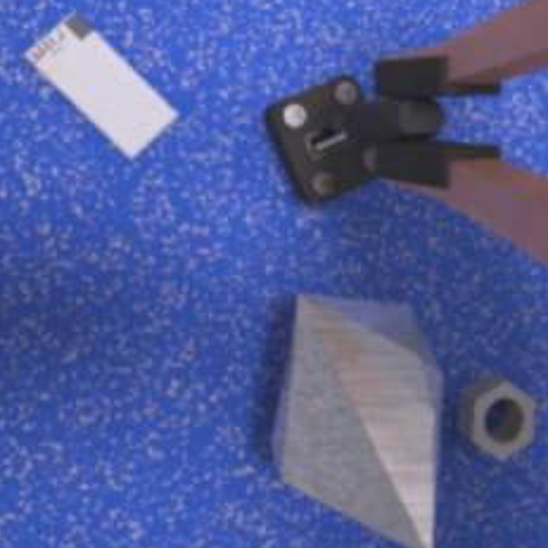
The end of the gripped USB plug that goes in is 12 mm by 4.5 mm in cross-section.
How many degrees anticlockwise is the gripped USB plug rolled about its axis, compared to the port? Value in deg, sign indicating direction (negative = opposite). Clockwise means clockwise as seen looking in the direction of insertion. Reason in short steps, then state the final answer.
Across its tip, its midline runs from (353, 115) to (354, 132)
Matched to the port, that would run from (350, 115) to (357, 131)
So it's rolled about 22° clockwise
Final answer: -22

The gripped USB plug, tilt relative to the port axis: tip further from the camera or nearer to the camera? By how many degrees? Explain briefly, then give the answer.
If it were straight, the gripped USB plug would be seen about 17° from end-on
It's seen about 20° from end-on
Its rear end leans 20 - 17 = 3° further from the camera, so its tip points nearer to the camera
Final answer: 3 deg nearer

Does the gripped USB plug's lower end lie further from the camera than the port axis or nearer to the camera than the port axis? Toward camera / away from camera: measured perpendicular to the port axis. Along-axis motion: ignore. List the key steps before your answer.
Tip at (354, 123), port at (331, 138)
Gap along the axis ≈ 12.4 mm
Pushed straight in, it lands at (341, 126)
Its miss has a component of 11.7 px further from the camera
Scale that way ≈ 3.49 px/mm
Offset = 11.7 / 3.49 = 3.4 mm
Final answer: further

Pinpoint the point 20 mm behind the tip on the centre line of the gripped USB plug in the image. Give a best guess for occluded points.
(383, 120)

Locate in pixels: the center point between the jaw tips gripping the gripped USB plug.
(401, 118)

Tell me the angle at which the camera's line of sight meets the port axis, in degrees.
15

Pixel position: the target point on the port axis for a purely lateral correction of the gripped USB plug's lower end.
(343, 136)

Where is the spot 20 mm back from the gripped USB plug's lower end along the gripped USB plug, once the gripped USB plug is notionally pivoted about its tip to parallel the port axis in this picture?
(377, 119)
